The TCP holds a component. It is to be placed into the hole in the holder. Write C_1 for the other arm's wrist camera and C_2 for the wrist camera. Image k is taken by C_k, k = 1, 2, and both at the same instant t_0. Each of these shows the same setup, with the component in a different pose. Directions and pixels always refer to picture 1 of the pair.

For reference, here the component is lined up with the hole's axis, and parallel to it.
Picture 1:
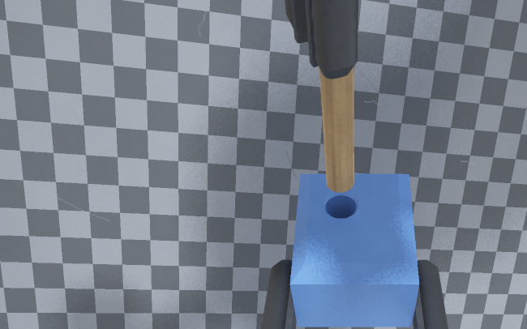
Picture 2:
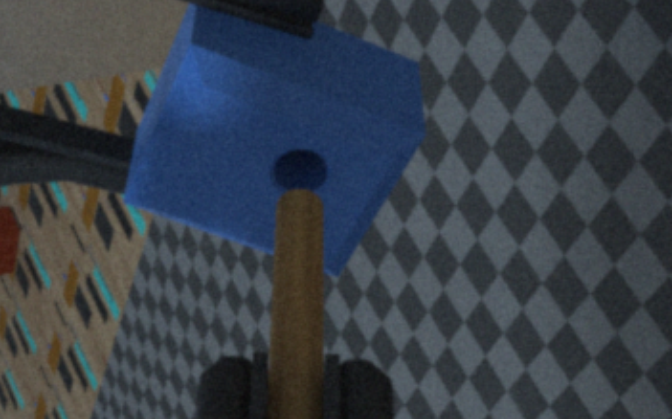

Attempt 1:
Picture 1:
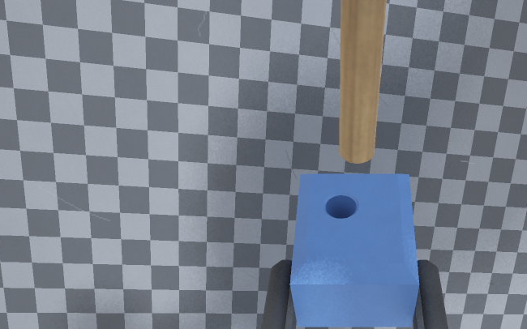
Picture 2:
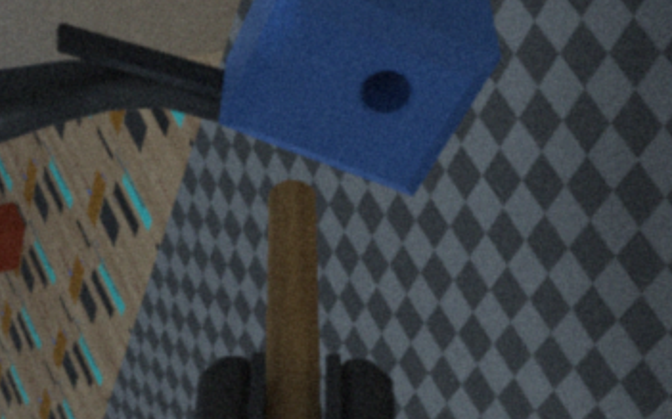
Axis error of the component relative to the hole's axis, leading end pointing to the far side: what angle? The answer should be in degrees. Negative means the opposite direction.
-2
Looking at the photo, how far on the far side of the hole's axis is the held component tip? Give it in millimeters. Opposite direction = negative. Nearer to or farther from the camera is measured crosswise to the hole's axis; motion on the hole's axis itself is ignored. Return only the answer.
-10
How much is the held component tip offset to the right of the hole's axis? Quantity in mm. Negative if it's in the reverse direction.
2
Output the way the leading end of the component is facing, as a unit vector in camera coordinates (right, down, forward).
[-0.03, 0.64, 0.76]

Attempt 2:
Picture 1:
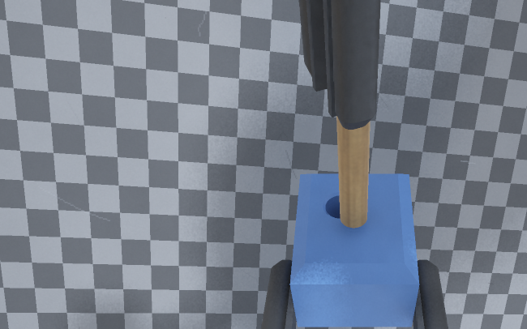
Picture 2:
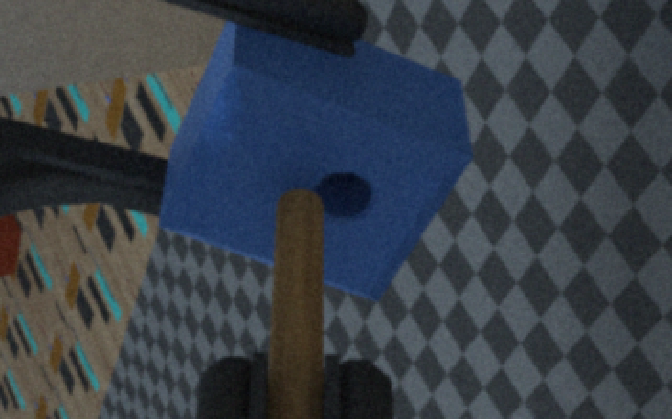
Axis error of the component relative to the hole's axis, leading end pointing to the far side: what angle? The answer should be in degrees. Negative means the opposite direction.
0
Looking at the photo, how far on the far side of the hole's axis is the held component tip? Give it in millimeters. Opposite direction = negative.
-4
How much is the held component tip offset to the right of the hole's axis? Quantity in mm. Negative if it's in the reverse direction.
2
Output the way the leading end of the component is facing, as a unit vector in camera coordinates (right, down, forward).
[0.00, 0.61, 0.79]

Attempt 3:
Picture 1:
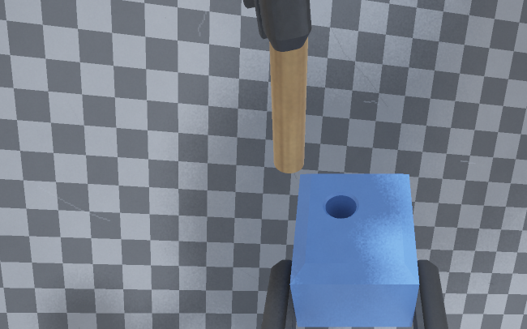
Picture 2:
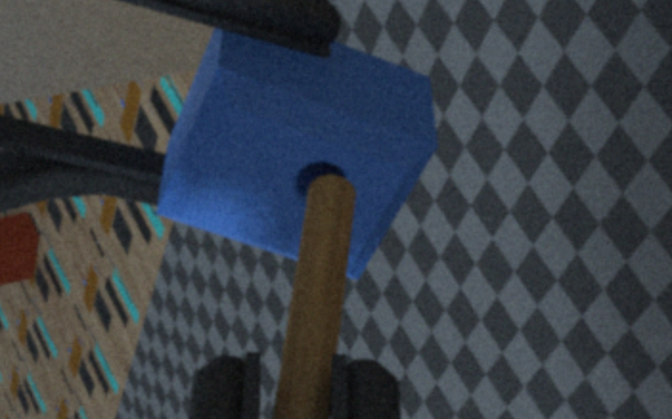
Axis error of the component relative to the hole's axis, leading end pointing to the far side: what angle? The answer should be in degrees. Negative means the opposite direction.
4
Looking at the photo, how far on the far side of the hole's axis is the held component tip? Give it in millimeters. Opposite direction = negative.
-1
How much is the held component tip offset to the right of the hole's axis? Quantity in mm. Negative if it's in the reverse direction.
-8
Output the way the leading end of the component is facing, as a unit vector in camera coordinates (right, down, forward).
[-0.10, 0.56, 0.82]
